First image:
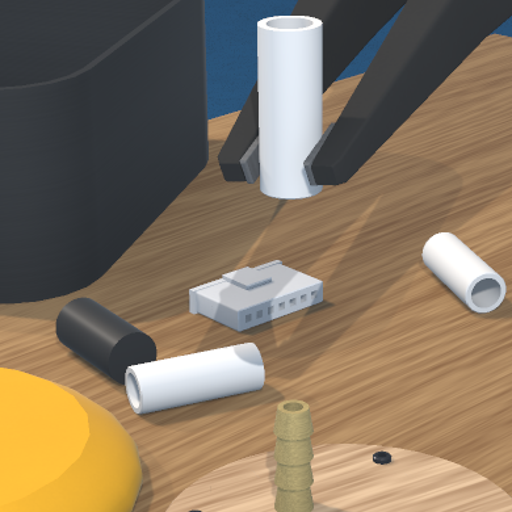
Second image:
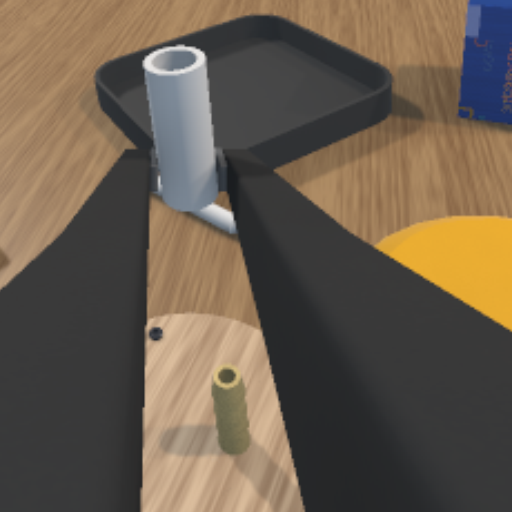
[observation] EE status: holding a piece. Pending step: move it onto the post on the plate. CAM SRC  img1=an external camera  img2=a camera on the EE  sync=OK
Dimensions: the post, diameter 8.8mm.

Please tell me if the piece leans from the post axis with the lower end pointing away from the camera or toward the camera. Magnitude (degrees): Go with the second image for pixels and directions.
0°

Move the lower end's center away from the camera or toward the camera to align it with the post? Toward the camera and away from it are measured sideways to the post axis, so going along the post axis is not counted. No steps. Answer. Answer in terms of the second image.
toward

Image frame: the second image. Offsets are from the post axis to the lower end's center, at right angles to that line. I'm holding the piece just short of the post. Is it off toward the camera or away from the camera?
It's off away from the camera.
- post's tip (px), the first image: (293, 406)
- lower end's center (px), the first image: (291, 189)
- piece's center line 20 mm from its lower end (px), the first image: (290, 93)
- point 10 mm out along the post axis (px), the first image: (292, 365)
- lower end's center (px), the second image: (190, 193)
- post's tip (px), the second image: (226, 375)
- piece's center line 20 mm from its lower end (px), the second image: (181, 118)
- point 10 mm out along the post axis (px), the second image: (223, 348)
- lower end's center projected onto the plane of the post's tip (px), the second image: (211, 355)
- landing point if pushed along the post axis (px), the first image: (293, 421)
